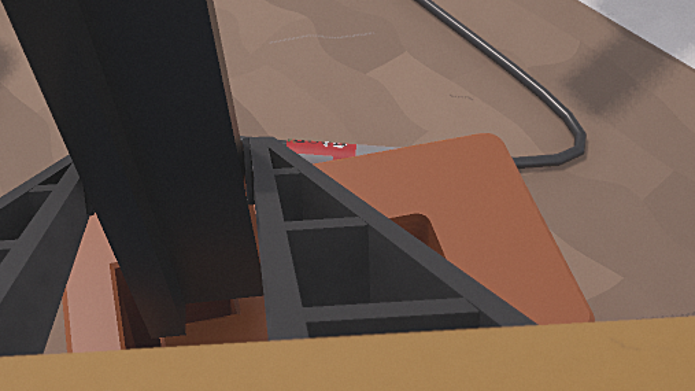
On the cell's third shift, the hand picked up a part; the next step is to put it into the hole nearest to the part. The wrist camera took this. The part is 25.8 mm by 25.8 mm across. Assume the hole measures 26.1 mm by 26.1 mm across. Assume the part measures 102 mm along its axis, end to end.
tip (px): [208, 283]
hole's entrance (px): [176, 302]
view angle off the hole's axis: 31°
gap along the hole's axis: 5.3 mm
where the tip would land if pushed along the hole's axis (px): [210, 295]
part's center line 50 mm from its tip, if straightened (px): [190, 137]
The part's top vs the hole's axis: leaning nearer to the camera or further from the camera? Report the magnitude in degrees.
nearer, 1°
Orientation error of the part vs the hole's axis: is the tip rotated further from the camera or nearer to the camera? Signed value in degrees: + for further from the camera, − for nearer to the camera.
1
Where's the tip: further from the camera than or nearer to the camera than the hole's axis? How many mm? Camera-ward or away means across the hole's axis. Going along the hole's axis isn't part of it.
further, 0.3 mm
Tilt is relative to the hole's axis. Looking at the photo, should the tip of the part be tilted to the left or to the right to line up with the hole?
To the left.
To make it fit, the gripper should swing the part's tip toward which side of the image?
Left
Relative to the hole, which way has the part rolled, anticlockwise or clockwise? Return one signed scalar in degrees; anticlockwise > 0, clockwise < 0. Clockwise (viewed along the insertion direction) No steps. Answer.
-9
